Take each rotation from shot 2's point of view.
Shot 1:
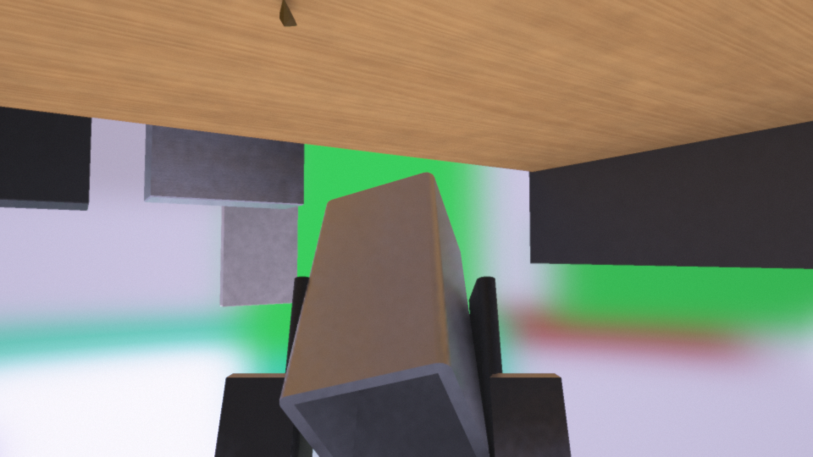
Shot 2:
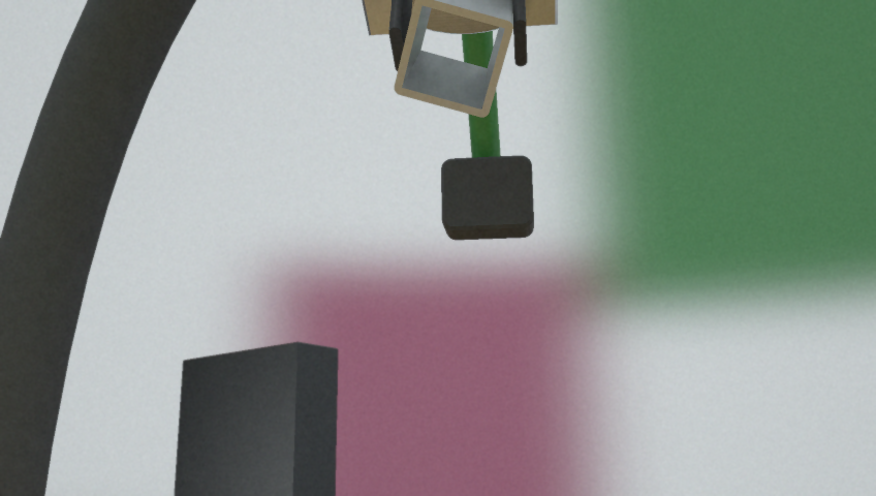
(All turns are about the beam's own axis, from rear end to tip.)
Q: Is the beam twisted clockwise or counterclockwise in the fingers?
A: clockwise
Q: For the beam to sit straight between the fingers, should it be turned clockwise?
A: no
